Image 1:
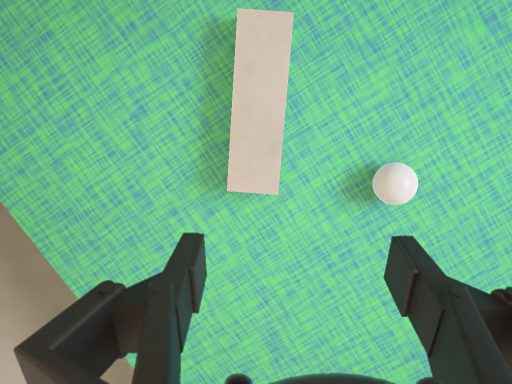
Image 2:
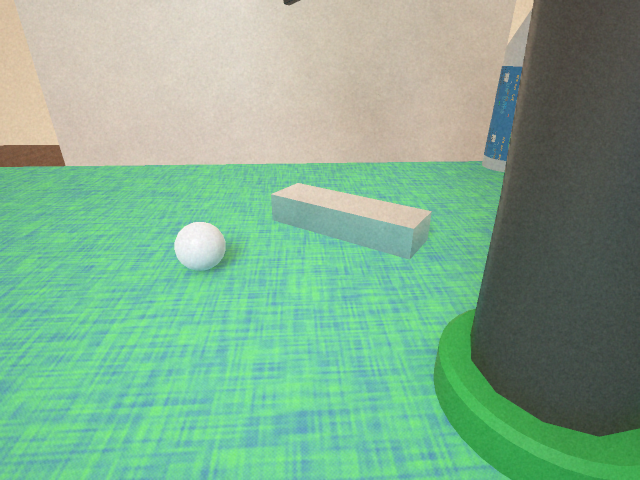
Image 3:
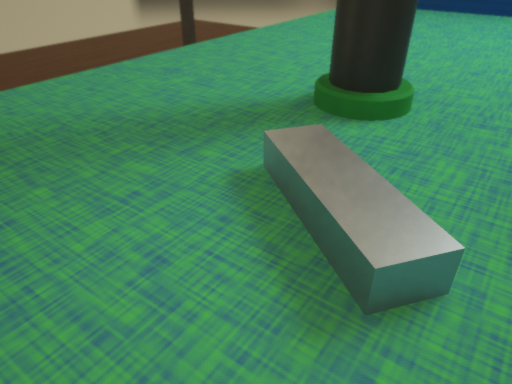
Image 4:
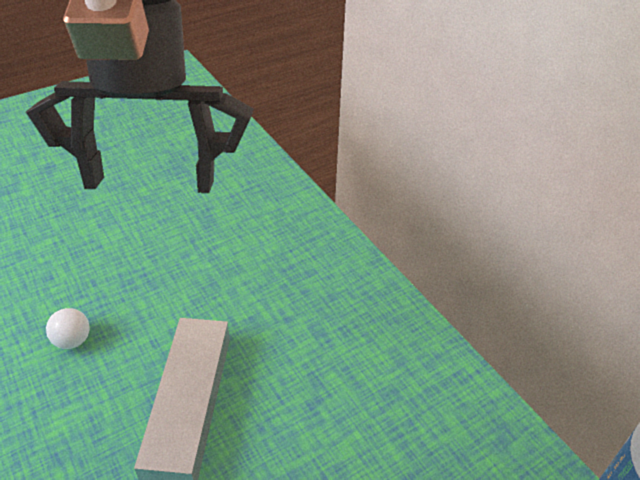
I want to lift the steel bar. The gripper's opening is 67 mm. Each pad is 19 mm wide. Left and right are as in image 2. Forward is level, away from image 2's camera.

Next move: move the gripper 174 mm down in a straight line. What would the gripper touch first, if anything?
The steel bar
